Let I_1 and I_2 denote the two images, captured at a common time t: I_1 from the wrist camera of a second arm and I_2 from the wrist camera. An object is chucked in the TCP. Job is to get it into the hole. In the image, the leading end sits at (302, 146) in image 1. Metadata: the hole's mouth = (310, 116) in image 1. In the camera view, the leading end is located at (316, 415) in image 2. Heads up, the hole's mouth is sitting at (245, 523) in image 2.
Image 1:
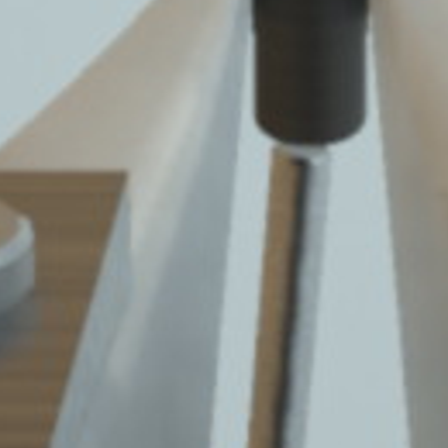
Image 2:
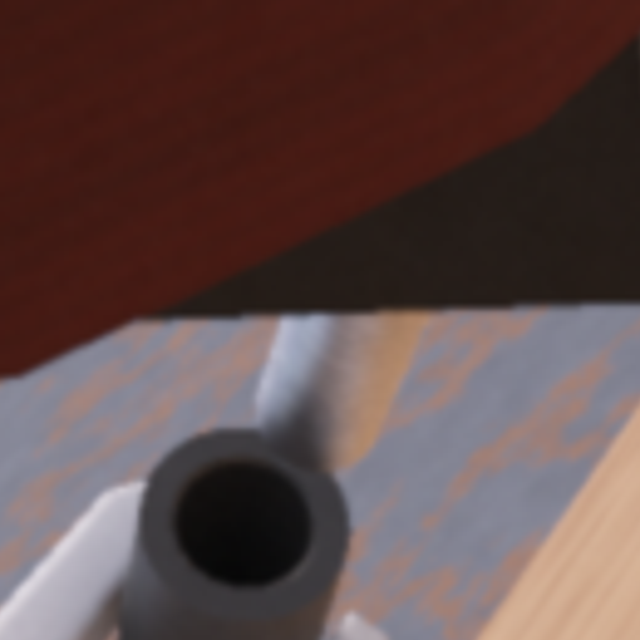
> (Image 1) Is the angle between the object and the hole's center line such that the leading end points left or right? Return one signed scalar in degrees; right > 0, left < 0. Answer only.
4.7
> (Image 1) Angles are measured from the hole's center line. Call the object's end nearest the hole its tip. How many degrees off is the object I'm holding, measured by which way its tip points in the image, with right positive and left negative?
4.7°
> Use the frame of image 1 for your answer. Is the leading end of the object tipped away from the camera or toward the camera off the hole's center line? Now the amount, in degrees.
away, 6.7°
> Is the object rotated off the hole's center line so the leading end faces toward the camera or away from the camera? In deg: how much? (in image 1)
away, 6.7°
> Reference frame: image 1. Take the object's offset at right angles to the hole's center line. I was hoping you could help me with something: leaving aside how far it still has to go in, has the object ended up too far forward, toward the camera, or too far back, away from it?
back
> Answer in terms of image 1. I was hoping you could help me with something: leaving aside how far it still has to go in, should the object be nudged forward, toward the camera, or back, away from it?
forward
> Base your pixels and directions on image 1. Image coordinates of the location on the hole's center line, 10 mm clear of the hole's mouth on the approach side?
(310, 201)
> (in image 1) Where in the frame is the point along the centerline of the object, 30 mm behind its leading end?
(280, 395)
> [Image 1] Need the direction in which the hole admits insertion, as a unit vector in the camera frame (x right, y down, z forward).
[0.00, -0.91, -0.42]
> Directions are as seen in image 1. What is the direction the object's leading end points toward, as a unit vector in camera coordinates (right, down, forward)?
[0.08, -0.95, -0.31]
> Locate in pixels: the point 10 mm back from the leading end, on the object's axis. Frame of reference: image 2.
(341, 352)
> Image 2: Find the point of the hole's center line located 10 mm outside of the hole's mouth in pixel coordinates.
(264, 439)
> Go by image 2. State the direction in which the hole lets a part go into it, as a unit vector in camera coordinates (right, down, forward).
[-0.23, 0.33, 0.92]
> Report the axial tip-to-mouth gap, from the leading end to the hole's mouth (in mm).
6.3 mm
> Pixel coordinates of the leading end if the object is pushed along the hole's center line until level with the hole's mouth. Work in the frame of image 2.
(303, 469)
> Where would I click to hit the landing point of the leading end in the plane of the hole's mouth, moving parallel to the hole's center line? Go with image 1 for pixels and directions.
(302, 93)
